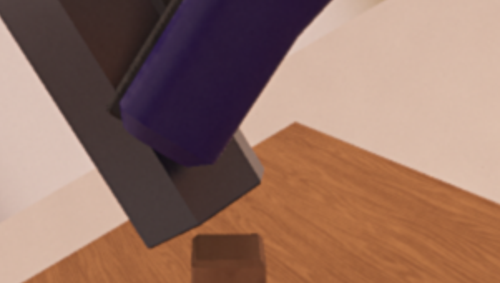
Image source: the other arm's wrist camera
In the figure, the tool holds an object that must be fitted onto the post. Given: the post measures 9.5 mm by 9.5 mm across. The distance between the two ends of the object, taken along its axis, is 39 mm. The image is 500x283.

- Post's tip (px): [227, 246]
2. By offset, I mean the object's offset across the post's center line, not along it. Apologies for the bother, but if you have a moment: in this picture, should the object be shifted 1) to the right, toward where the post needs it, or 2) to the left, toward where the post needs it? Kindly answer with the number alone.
1
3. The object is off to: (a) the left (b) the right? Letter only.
a
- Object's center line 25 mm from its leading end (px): [102, 39]
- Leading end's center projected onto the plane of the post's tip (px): [209, 245]
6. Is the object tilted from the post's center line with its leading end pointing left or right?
Right
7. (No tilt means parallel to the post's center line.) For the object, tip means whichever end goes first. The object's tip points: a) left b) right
b
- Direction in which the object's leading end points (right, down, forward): [0.53, 0.84, 0.12]
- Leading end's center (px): [208, 209]
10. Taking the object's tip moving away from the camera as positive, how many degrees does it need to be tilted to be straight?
14°
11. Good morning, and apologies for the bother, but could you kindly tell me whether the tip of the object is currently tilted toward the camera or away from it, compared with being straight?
Toward
